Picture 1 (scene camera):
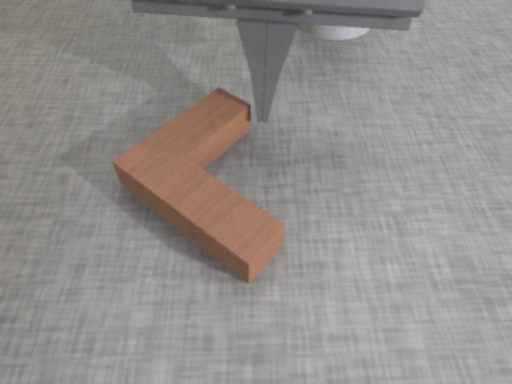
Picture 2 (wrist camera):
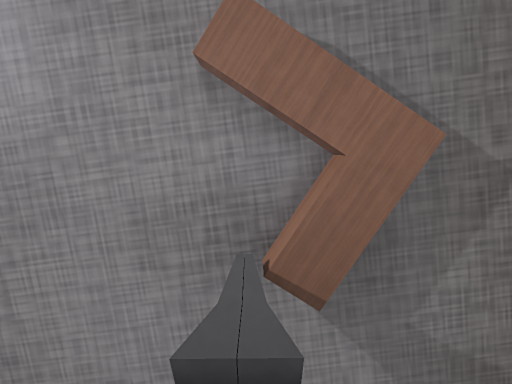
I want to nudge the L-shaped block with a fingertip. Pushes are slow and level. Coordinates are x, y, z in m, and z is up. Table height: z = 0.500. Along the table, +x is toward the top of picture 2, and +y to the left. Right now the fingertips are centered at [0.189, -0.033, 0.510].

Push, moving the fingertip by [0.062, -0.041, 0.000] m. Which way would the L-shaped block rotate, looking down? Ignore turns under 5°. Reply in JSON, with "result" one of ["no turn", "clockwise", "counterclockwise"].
{"result": "no turn"}

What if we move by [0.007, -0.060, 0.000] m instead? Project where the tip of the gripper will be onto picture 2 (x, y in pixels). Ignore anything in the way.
[407, 243]

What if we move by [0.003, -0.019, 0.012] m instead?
[299, 265]
